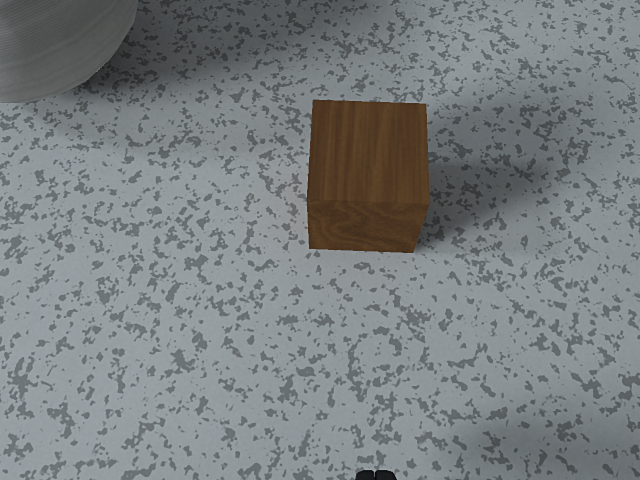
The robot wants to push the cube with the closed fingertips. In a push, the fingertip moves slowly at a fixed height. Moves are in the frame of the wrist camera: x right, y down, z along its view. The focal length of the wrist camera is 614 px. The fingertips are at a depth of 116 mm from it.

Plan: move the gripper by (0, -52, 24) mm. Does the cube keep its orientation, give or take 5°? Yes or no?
Yes

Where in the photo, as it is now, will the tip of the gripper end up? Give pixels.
(364, 208)

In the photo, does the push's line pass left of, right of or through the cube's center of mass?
Through it
